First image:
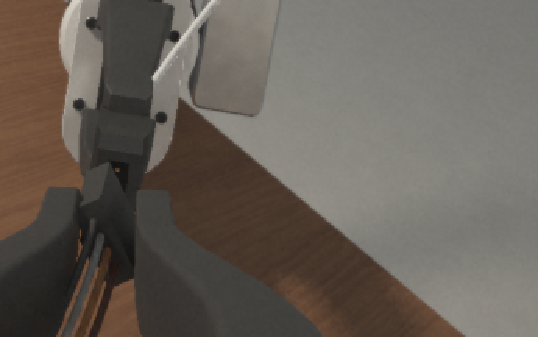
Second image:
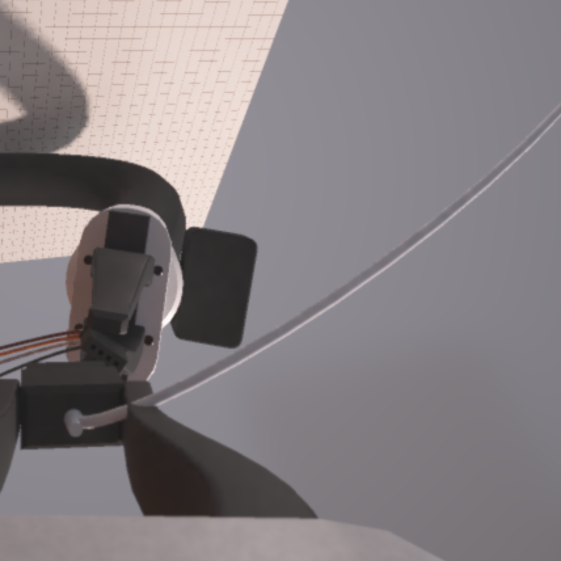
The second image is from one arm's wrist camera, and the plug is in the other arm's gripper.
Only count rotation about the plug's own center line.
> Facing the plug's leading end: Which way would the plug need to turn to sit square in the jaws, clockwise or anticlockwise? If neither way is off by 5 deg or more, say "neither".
anticlockwise
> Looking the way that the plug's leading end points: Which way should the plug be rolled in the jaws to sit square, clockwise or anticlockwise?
clockwise
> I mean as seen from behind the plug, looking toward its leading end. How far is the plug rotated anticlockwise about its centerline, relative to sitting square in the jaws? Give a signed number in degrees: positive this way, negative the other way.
27
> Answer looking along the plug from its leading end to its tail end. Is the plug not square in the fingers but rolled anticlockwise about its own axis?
no
